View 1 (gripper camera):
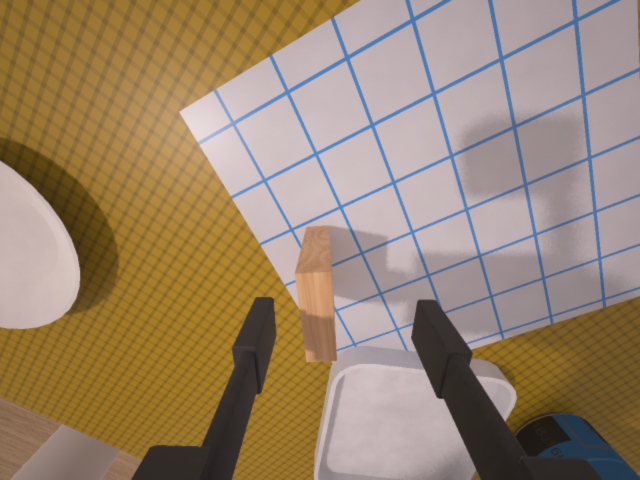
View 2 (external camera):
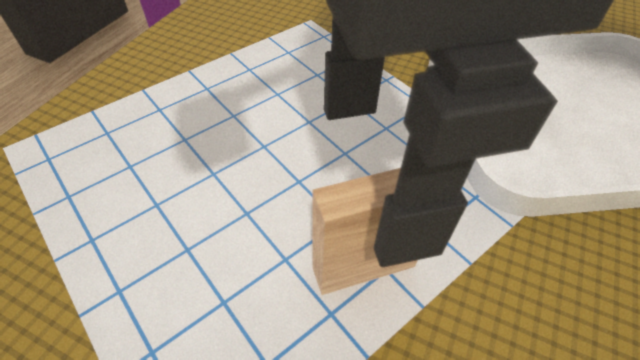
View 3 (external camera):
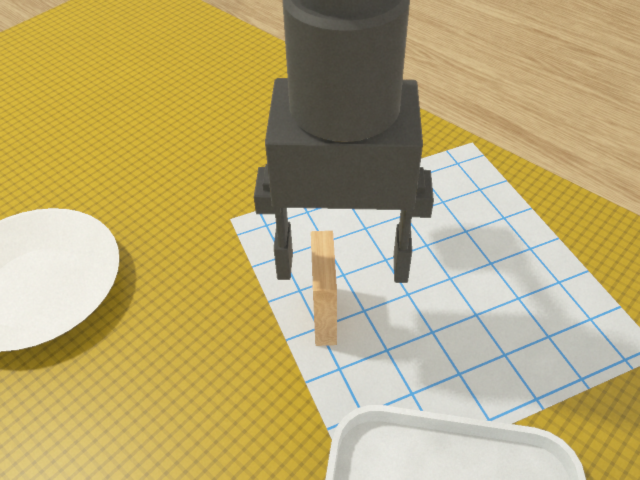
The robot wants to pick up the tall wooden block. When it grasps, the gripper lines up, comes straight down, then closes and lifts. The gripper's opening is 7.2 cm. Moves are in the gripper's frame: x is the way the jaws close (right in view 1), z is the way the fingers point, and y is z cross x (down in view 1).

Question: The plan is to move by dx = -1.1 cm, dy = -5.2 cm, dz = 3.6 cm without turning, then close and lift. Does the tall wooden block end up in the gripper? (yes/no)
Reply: no
